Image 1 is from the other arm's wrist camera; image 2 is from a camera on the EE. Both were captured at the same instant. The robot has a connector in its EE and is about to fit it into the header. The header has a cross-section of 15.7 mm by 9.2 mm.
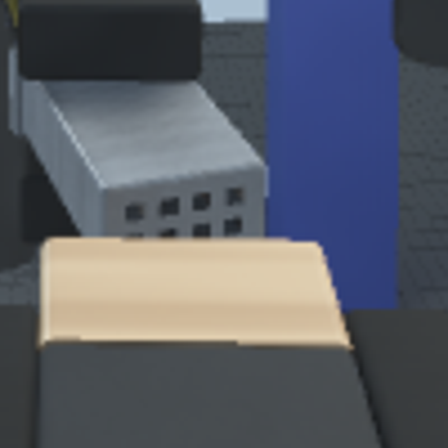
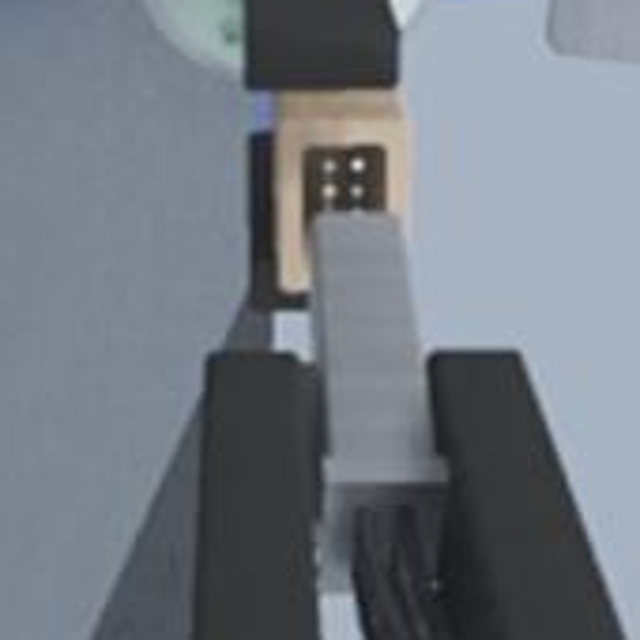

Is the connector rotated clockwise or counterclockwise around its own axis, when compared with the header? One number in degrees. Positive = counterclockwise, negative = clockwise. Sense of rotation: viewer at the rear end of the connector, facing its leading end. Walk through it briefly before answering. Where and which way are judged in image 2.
Across its leading end, its midline runs from (309, 265) to (398, 265)
Matched to the header, that would run from (309, 265) to (398, 264)
So it's rolled about 0°
Answer: 0
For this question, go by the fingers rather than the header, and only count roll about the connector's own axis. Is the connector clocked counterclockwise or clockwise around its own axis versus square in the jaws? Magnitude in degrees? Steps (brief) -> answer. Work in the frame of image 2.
Across its leading end, its midline runs from (309, 265) to (398, 265)
Square in the fingers, that would run from (309, 265) to (398, 265)
So it's rolled about 0°
Answer: 0°
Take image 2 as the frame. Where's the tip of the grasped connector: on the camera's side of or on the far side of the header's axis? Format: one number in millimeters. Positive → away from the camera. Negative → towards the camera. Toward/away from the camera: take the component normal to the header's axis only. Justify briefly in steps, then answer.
Image 2: leading end at (353, 265), header at (344, 209)
Image 1: leading end at (185, 219), header at (178, 317)
Let g be the gap along the axis, d the offset away from image 2's camera, and s the offset to the right in image 2
s ≈ 0.0 mm
In image 2 it looks 5.3 mm out along the axis: 0.5 g + 0.86 d = 5.3
In image 1 it looks 1.6 mm across the axis (right is positive): -0.96 d + 0.29 s = 1.6
Solving: g = 13.5 mm, d = -1.7 mm
Answer: -1.7
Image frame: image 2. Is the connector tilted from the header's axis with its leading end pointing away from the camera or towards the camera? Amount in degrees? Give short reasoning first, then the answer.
Leading end at (353, 265)
20 mm back along its center line: (372, 454)
If it were straight, that would be at (376, 403)
The difference has a component of 57.6 px away from the camera
At about 10.07 px/mm, that's 57.6 / 10.07 = 5.7 mm
Its rear end leans asin(5.7 / 20) = 17° that way, so its leading end points towards the camera
Answer: Towards, 17°
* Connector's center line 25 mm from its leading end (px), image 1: (94, 87)
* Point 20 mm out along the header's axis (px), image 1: (160, 175)
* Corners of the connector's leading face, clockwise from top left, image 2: (311, 211), (403, 210), (393, 315), (308, 315)
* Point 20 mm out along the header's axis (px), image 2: (362, 320)
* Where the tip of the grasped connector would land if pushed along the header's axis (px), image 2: (342, 196)
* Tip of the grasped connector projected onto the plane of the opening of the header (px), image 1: (199, 320)
